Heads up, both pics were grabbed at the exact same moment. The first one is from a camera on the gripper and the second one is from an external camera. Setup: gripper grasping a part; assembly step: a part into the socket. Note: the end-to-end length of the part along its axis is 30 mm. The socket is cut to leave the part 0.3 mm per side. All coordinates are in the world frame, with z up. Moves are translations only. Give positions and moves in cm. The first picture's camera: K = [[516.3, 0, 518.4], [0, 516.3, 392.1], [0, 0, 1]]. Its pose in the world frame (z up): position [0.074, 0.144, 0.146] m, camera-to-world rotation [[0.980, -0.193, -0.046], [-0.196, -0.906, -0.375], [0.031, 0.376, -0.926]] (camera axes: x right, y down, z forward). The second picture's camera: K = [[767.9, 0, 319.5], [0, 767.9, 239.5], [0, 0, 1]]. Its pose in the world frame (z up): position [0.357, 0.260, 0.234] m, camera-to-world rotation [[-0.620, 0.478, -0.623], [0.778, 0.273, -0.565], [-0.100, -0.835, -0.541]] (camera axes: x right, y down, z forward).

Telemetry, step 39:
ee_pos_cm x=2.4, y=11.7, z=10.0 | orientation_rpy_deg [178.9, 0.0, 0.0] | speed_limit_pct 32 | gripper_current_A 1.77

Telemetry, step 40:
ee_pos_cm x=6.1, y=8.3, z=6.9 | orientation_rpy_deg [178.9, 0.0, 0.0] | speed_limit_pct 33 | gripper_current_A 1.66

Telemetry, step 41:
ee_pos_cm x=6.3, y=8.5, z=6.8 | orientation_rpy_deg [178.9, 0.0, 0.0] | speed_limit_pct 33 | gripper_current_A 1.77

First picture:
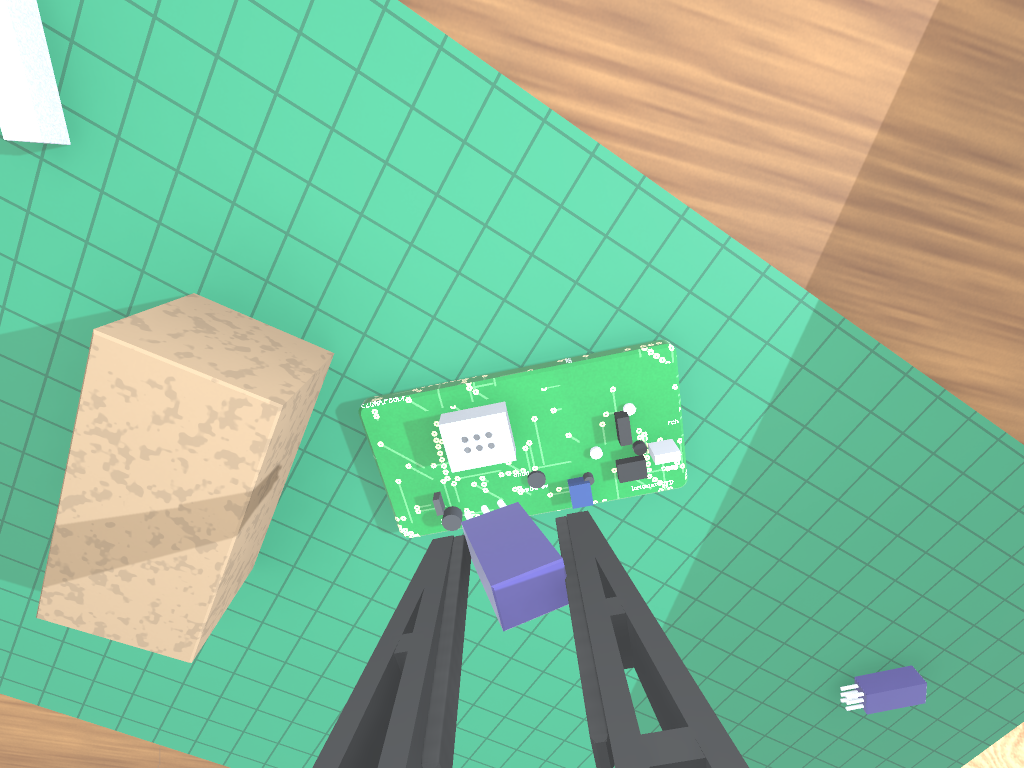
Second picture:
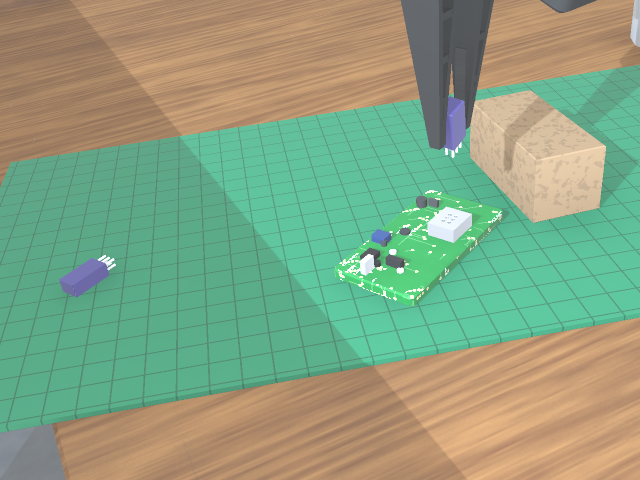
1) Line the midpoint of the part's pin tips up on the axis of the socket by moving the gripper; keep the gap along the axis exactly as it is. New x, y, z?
x=5.8, y=8.0, z=6.8
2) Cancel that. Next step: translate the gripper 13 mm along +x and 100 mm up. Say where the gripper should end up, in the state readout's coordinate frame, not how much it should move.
x=7.6, y=8.5, z=16.8
